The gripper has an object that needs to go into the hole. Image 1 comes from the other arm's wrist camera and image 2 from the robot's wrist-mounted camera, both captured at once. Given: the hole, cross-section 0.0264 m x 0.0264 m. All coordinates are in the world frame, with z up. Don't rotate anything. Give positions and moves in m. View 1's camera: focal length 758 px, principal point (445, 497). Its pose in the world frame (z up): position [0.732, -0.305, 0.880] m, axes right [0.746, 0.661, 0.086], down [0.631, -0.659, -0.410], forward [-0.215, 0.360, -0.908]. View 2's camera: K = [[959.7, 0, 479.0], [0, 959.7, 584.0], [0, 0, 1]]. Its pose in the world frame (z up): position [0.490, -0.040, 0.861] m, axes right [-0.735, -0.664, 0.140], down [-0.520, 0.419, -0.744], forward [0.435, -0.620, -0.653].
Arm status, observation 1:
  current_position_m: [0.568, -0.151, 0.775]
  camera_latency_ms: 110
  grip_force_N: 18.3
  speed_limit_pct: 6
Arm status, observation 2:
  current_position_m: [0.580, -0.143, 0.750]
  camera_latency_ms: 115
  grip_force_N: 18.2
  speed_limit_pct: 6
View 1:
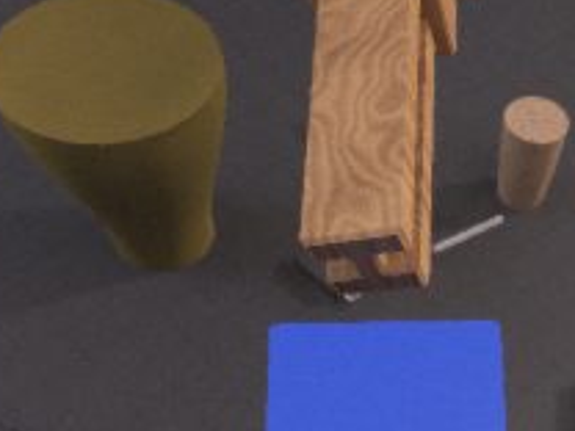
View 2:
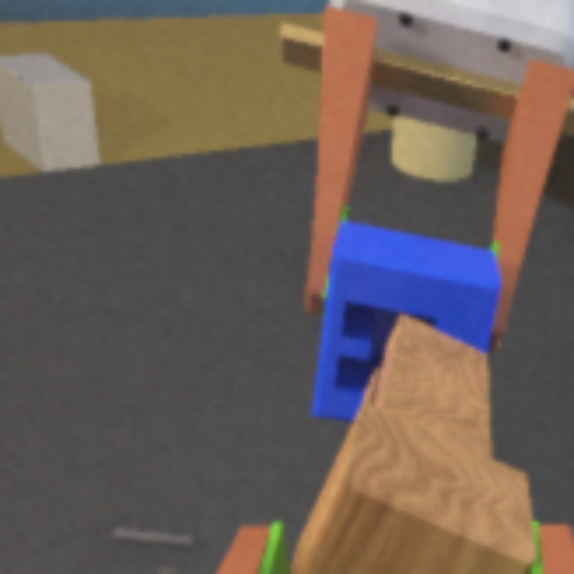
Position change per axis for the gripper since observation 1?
[0.012, 0.008, -0.025]
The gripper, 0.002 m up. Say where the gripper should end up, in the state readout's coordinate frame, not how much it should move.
[0.580, -0.143, 0.752]
